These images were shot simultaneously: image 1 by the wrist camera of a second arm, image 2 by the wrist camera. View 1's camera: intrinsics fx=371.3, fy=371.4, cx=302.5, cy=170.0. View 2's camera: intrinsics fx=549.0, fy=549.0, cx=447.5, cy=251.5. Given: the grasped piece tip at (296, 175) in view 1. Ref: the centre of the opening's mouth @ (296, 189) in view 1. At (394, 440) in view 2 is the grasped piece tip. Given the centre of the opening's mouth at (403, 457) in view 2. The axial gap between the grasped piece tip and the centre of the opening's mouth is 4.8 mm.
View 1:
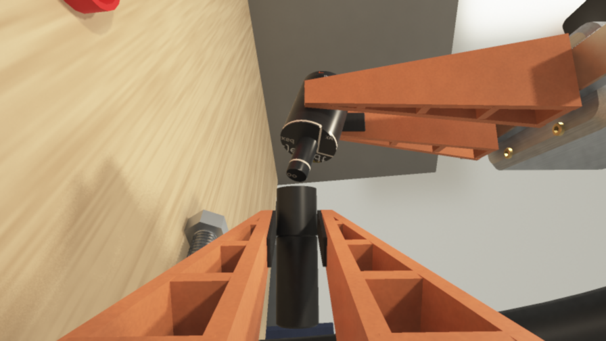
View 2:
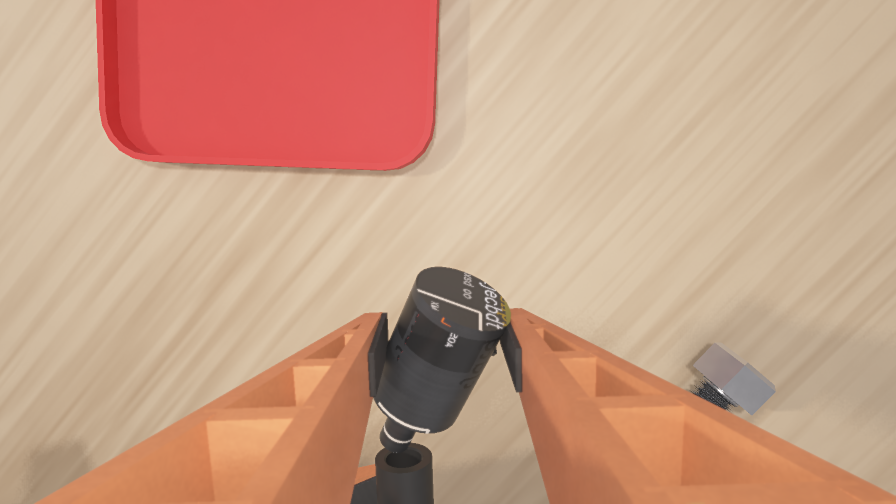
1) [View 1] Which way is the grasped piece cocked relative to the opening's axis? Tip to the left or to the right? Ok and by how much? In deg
17° left

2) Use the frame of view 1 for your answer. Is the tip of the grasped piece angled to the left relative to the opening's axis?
Yes

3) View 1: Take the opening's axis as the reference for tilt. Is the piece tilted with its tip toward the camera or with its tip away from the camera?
It's tilted 24° with its tip toward the camera.

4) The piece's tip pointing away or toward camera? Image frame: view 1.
toward

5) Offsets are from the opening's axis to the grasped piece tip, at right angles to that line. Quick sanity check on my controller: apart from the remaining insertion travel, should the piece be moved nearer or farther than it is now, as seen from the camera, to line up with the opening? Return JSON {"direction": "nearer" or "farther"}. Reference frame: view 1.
{"direction": "farther"}
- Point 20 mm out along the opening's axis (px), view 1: (296, 137)
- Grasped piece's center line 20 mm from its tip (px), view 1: (310, 136)
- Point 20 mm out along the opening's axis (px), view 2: (400, 384)
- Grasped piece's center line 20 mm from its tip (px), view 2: (421, 384)
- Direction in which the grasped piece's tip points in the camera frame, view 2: [-0.37, 0.82, 0.43]
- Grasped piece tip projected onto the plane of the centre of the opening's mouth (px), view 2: (394, 457)
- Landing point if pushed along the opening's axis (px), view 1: (296, 188)

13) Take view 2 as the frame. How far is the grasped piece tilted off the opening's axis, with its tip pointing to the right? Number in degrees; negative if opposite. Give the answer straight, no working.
-21

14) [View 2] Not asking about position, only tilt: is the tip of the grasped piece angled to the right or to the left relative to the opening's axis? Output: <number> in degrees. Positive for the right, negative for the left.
-21
